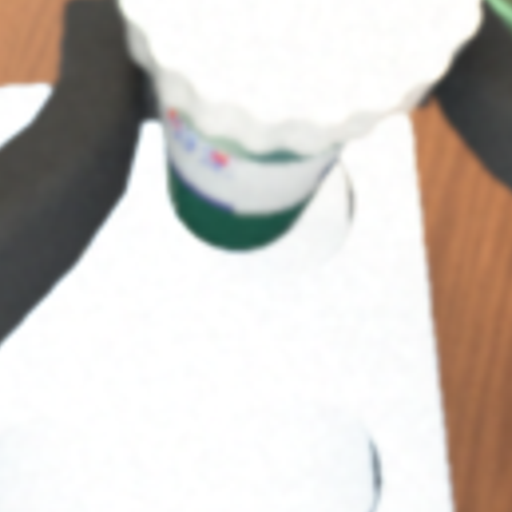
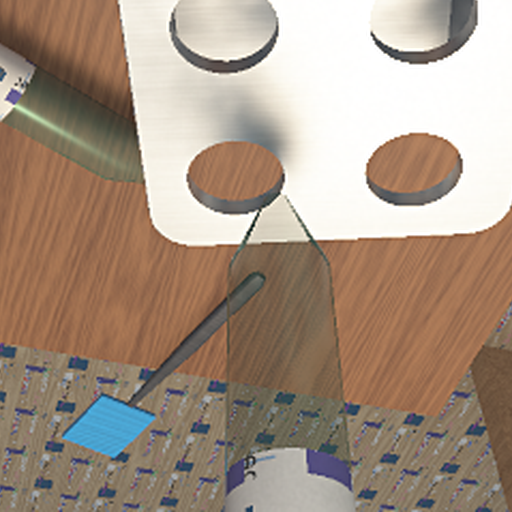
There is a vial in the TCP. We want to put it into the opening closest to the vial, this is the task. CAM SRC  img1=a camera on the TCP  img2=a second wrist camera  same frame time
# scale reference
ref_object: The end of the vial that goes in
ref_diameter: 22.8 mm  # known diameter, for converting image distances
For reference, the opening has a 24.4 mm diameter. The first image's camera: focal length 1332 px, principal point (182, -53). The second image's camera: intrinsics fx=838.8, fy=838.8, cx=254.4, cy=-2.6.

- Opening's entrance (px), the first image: (286, 201)
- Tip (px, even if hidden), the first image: (231, 198)
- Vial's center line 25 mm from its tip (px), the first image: (238, 173)
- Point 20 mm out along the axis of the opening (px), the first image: (296, 193)
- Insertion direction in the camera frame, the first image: [0.00, 0.25, 0.97]
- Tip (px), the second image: (276, 200)
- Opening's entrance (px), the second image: (235, 179)
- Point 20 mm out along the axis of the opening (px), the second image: (235, 239)
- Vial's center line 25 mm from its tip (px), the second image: (280, 289)
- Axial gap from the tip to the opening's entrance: 7.4 mm
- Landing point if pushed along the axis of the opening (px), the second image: (275, 179)
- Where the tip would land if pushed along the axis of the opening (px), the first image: (229, 201)

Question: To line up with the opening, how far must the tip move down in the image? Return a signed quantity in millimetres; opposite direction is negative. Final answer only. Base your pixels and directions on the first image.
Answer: 0.0

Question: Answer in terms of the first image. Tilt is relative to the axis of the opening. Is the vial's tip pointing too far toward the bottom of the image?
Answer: Yes
